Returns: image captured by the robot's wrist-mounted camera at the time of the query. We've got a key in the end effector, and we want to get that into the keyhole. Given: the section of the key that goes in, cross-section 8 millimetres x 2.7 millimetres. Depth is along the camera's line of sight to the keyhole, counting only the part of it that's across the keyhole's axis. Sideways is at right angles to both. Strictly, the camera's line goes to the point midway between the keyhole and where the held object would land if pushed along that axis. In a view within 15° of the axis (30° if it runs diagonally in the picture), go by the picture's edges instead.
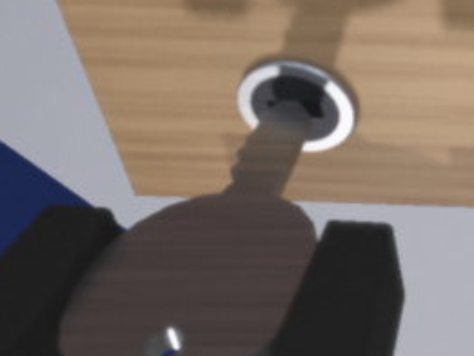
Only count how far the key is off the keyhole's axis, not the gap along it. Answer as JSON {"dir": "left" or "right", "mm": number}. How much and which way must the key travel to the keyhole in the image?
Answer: {"dir": "right", "mm": 0.8}
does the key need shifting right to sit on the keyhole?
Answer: yes
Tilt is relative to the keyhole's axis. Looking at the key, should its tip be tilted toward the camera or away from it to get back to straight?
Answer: toward
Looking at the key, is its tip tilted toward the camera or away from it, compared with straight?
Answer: away
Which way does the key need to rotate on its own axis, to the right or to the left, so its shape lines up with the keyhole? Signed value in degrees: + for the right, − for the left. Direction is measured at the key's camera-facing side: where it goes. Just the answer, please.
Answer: -1.7
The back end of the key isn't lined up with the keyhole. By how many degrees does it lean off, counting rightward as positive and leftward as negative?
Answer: +3.0°
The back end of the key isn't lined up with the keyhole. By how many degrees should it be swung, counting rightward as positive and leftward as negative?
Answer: -3.0°
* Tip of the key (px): (290, 107)
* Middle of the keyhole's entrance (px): (295, 109)
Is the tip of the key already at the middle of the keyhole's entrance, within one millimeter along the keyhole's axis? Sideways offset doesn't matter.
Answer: Yes
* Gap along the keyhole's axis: 0.2 mm
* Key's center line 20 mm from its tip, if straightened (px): (229, 212)
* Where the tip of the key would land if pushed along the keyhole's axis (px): (291, 106)
